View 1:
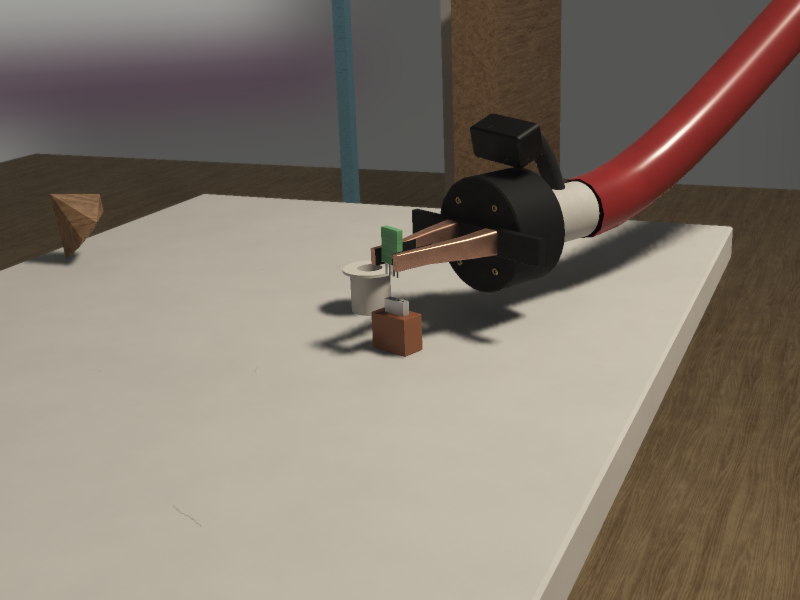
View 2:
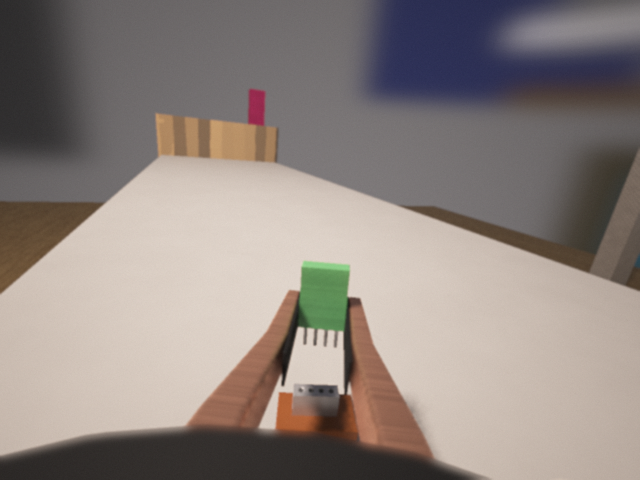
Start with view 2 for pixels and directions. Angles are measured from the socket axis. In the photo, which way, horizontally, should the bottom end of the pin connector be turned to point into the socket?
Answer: Left

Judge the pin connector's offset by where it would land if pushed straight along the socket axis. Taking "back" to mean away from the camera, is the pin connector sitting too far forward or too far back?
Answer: too far back

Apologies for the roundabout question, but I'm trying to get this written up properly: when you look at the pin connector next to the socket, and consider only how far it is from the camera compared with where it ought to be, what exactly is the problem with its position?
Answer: It's too far from the camera

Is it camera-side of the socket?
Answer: No.

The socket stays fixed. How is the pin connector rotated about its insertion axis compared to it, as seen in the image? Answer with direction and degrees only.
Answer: clockwise 7 degrees
